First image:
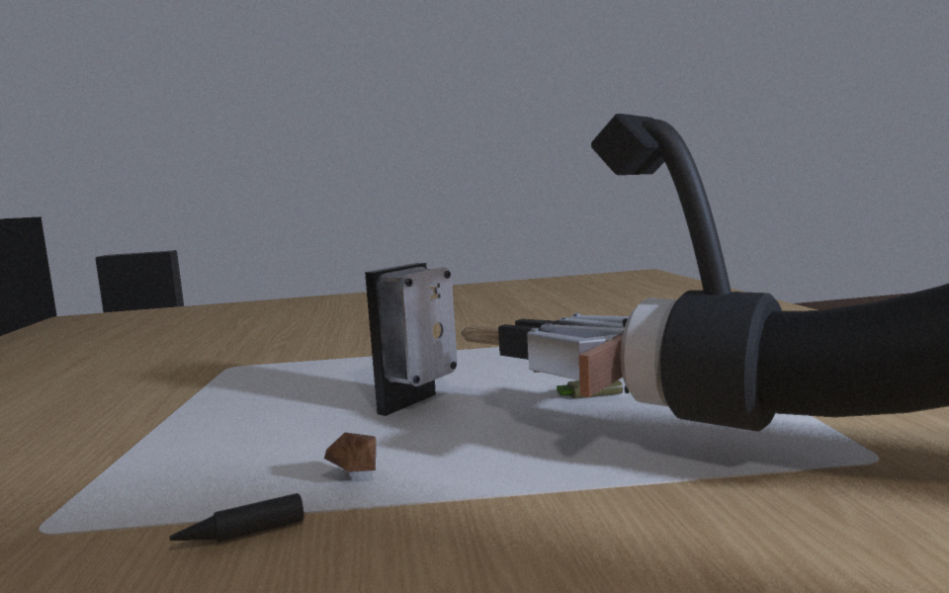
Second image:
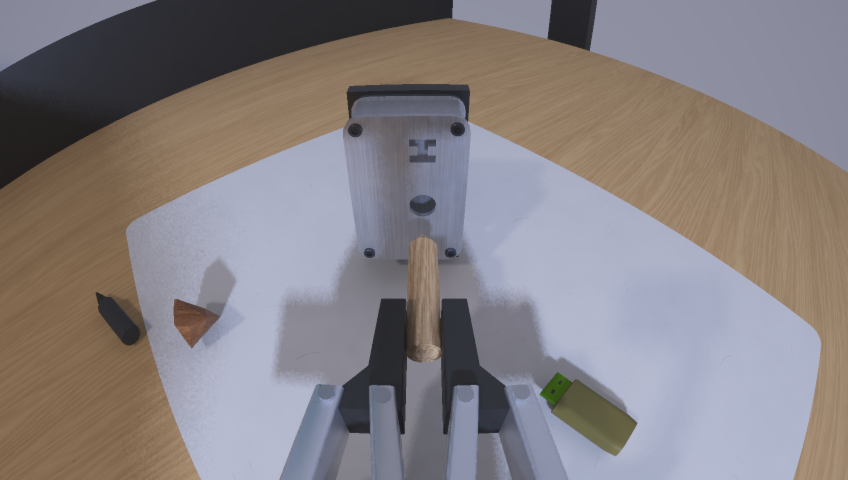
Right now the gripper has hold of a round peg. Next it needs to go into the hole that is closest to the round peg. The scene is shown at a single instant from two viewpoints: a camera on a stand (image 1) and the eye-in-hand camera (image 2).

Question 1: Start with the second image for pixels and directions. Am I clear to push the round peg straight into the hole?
Yes. It's lined up and straight, so guide it straight in.
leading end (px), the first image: (461,332)
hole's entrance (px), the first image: (437,330)
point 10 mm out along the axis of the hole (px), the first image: (448,331)
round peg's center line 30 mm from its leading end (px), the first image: (496,336)
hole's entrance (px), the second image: (422,205)
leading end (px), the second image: (422,236)
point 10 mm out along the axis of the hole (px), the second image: (422,219)
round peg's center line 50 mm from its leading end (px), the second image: (424,338)
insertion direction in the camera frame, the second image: [0.00, -0.67, 0.74]
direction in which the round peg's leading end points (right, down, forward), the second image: [-0.01, -0.67, 0.74]
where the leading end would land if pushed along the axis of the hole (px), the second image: (422,205)
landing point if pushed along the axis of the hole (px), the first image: (437,330)
